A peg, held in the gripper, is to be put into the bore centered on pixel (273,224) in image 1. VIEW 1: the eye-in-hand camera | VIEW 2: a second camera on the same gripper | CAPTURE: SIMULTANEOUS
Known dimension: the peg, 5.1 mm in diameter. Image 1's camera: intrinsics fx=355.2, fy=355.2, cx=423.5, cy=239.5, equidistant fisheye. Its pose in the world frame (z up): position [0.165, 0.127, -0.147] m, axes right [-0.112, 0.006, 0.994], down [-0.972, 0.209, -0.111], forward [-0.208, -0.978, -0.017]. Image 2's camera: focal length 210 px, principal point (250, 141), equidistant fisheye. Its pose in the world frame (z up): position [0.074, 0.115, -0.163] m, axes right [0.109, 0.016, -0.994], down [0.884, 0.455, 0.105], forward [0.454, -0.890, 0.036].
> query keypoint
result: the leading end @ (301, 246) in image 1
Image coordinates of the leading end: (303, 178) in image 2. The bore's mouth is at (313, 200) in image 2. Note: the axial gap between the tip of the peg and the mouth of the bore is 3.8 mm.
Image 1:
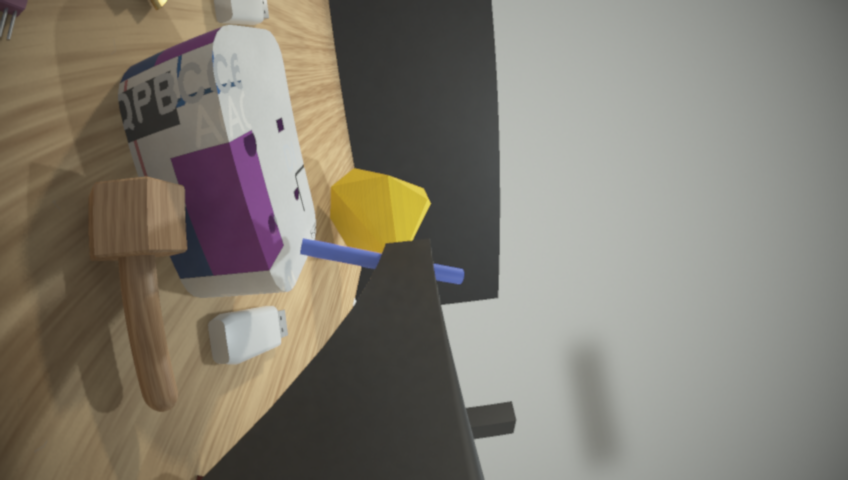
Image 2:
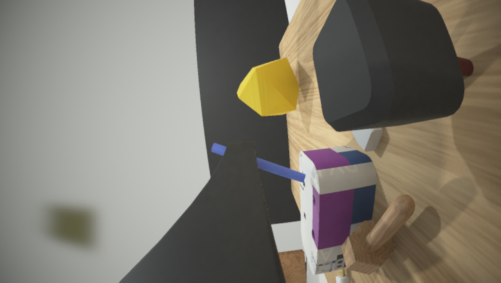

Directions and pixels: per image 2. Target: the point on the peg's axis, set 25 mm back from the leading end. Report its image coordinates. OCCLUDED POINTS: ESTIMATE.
(260, 163)
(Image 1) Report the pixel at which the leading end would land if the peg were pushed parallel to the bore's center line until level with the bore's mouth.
(290, 247)
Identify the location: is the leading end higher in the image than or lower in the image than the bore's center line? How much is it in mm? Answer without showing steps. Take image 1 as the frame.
7.3 mm lower
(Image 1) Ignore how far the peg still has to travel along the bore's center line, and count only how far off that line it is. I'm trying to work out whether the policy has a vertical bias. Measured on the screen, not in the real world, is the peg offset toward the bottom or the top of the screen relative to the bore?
Bottom
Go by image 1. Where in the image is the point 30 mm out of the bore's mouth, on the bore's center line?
(377, 210)
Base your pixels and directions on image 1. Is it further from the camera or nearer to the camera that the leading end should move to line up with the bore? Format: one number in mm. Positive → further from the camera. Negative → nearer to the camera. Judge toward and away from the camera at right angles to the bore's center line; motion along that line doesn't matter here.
-10.5
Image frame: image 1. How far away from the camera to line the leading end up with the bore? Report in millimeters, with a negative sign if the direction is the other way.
-10.5
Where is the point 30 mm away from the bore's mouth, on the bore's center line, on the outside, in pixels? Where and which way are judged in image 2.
(258, 207)
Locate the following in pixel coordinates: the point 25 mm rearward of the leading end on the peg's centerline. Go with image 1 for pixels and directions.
(379, 261)
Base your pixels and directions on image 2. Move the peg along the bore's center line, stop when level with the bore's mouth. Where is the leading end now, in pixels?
(310, 177)
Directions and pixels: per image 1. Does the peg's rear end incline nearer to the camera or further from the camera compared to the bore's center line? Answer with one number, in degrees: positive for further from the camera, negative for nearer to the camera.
17
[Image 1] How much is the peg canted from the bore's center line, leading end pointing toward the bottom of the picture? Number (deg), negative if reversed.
-19
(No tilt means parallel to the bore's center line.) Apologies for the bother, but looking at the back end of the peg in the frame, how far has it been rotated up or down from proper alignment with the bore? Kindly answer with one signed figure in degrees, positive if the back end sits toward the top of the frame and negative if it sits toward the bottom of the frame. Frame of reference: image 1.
-19°
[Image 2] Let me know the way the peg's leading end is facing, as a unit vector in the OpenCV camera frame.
[0.94, 0.32, -0.07]
